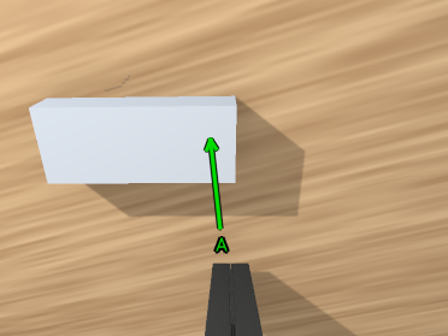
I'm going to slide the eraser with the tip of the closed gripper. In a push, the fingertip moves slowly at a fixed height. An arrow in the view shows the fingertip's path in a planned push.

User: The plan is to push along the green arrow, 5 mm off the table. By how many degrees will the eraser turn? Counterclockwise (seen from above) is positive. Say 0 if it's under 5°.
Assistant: 32
